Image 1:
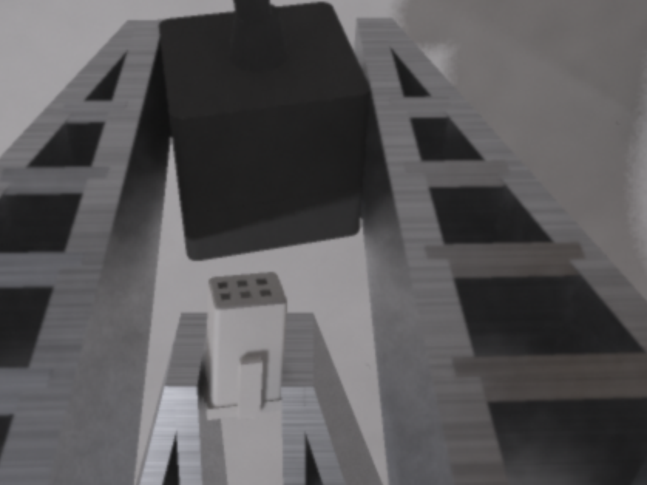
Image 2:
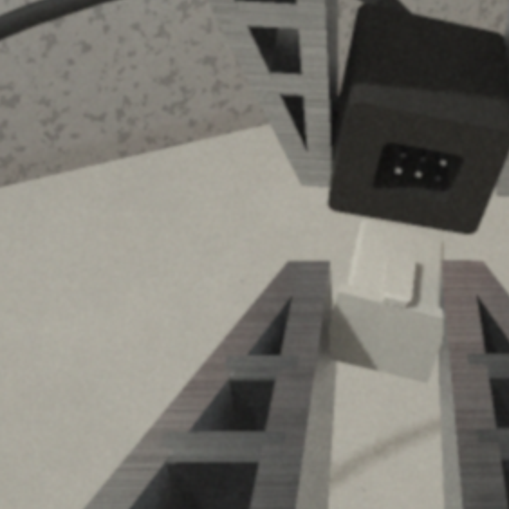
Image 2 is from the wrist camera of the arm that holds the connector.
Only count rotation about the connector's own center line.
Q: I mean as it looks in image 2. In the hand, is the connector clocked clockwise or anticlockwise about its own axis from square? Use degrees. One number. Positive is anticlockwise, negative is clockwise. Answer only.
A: -15
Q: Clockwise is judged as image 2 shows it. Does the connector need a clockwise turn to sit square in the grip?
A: no
